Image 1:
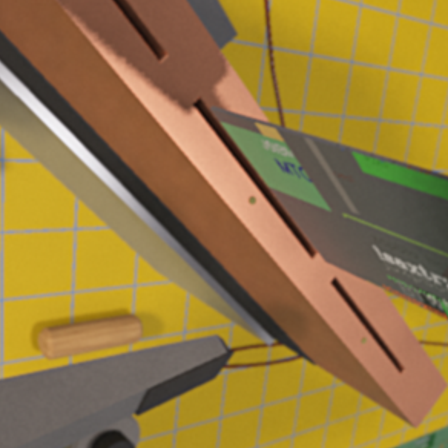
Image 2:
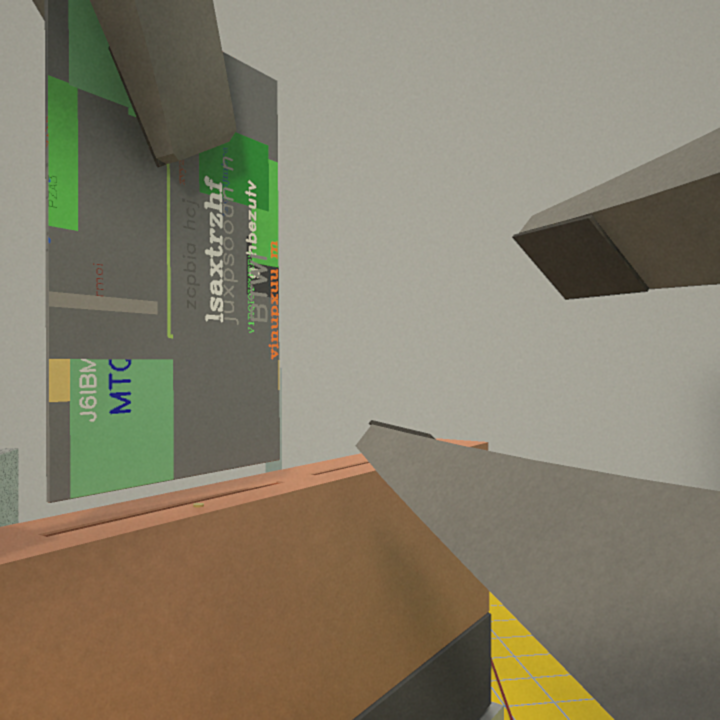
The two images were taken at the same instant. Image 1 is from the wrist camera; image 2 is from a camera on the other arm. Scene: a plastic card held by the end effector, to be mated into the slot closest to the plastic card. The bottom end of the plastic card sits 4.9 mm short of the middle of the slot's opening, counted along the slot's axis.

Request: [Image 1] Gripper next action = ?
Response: It's lined up and straight, so push it straight in.
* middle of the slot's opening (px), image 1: [263, 187]
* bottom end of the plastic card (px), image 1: [275, 193]
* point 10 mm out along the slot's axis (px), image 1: [288, 198]
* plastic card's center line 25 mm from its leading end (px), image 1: [346, 221]
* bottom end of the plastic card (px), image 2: [184, 477]
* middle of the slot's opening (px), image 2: [183, 503]
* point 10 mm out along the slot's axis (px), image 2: [183, 451]
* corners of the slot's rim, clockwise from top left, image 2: [42, 533], [275, 481], [282, 482], [49, 535]
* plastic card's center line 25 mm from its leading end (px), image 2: [183, 347]
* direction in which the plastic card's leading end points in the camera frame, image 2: [0.01, 1.00, -0.01]
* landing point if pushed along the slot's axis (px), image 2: [184, 503]
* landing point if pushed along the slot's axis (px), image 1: [263, 188]
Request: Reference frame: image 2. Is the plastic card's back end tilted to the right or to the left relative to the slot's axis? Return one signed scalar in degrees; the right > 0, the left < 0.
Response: 0
